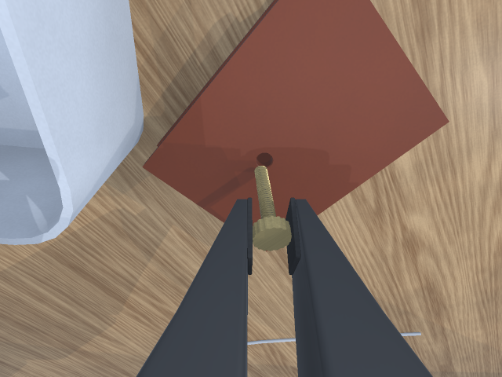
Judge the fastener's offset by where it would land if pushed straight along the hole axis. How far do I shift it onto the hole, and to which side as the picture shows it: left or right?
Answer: 1.5 mm to the right

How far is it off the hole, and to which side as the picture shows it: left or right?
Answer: 1.5 mm to the left

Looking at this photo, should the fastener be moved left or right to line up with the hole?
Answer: It should be moved right.

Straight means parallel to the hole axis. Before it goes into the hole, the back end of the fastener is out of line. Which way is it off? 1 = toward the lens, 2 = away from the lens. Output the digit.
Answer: 2

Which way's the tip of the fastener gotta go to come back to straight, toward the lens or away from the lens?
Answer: Away

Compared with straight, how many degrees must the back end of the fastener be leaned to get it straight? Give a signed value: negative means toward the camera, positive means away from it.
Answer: -11°

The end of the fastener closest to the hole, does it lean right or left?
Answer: It leans left.

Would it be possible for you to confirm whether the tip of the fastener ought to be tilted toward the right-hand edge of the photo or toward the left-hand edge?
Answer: It ought to be tilted toward the right-hand edge.

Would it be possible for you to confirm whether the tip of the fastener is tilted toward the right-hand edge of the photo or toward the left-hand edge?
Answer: It is tilted toward the left-hand edge.

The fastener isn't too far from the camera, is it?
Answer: Yes, it is.

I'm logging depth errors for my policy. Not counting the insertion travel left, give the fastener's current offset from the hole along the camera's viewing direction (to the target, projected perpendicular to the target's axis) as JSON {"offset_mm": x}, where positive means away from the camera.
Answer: {"offset_mm": 2.8}
